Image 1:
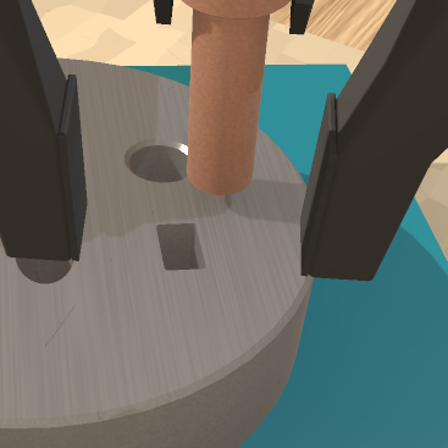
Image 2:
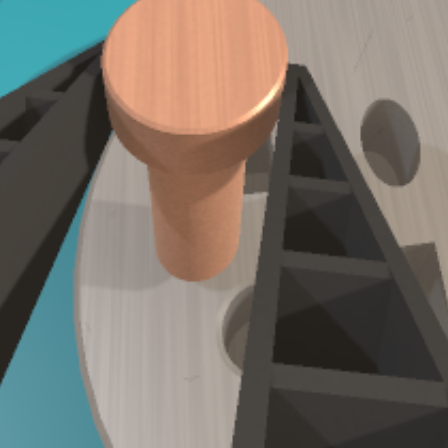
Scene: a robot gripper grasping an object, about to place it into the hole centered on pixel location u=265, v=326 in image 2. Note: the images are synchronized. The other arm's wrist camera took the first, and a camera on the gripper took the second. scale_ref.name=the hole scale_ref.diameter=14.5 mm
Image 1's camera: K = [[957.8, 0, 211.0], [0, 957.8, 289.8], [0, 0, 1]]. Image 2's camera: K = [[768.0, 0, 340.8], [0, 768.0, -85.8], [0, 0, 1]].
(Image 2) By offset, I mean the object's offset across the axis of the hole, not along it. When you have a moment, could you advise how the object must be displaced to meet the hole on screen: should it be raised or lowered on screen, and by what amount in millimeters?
Lowered, 11.9 mm
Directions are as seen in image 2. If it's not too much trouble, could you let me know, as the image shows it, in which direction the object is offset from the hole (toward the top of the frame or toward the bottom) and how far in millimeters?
Toward the top of the frame, 11.9 mm
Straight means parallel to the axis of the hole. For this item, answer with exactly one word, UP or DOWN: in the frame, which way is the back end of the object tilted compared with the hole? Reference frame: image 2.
UP
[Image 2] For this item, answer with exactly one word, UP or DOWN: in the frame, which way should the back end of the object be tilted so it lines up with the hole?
DOWN
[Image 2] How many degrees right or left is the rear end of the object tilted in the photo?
3° right.
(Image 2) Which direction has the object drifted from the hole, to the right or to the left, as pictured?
It has drifted to the left.
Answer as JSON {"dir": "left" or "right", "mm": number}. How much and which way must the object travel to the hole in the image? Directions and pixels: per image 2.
{"dir": "right", "mm": 12.4}
